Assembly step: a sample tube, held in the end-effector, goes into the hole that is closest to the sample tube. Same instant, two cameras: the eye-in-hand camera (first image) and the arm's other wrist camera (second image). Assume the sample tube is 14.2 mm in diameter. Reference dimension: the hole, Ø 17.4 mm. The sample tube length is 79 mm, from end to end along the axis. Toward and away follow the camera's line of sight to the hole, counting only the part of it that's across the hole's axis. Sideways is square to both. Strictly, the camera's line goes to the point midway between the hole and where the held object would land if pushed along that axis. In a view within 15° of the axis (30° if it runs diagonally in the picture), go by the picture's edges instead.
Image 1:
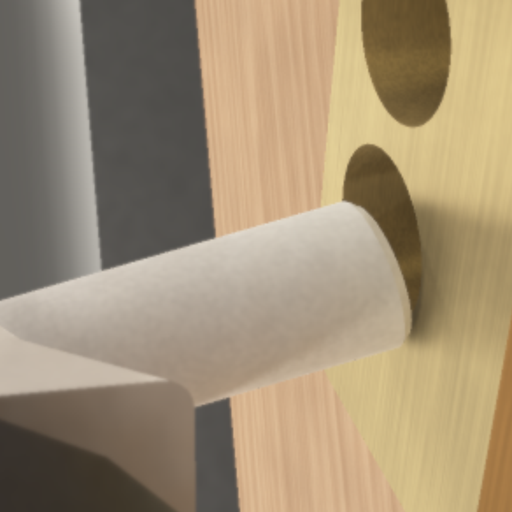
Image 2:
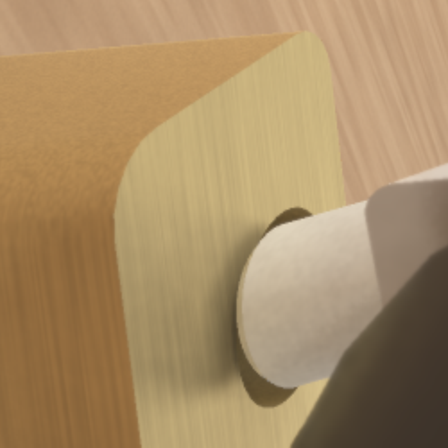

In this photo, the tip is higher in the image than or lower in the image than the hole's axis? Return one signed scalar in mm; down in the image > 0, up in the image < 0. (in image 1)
4
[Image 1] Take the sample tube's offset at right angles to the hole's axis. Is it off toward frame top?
No
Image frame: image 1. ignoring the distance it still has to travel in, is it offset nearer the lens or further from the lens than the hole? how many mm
nearer the lens, 2 mm
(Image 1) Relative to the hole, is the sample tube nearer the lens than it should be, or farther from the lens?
Nearer
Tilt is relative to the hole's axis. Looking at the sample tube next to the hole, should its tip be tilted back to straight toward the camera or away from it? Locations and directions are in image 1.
Its tip should be tilted back away from the camera.
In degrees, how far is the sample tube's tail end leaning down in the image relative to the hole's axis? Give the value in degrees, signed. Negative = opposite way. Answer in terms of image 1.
10.9
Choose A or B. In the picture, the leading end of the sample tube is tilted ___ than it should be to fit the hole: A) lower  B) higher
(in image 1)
B
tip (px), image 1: (378, 270)
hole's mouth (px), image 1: (378, 232)
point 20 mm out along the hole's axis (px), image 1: (178, 249)
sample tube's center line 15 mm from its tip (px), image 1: (227, 314)
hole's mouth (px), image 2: (286, 304)
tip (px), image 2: (281, 306)
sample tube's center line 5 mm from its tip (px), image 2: (333, 291)
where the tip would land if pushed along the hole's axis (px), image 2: (265, 307)
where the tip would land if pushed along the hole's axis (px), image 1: (393, 269)
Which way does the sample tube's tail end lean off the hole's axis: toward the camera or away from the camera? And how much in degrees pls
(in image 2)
7.5° toward
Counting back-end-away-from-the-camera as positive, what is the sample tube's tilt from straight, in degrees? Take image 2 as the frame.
-7.5 degrees
